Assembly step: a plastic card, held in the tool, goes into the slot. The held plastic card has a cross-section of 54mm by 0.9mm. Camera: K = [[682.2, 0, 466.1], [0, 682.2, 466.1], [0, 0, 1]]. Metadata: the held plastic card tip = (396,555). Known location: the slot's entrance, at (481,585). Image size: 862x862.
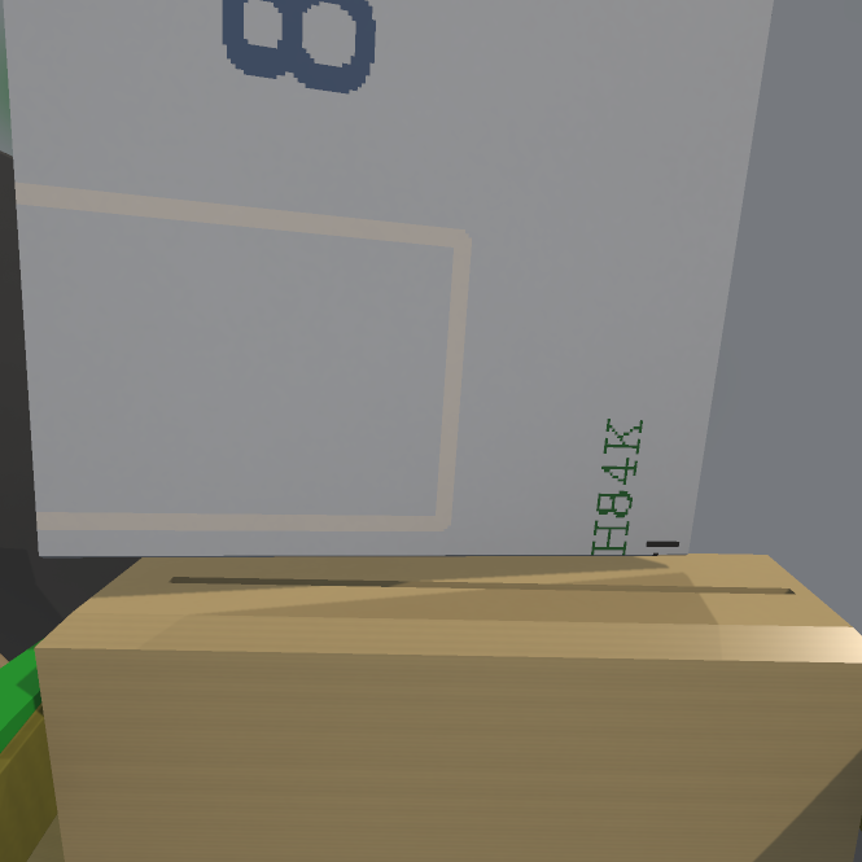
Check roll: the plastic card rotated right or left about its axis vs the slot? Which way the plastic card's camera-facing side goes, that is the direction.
Right
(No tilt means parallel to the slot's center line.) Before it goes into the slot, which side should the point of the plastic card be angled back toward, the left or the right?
It should be angled back toward the right.
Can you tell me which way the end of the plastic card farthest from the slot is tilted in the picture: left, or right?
Right
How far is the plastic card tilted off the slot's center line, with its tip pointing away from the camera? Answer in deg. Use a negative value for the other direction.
-1
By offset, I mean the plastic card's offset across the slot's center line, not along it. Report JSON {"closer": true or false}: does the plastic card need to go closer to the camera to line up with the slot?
{"closer": false}
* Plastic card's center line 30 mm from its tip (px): (418,177)
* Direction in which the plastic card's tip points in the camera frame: [-0.08, 0.97, 0.22]
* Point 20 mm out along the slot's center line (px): (487,354)
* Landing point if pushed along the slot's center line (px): (397,589)
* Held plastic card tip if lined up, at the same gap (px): (482,552)
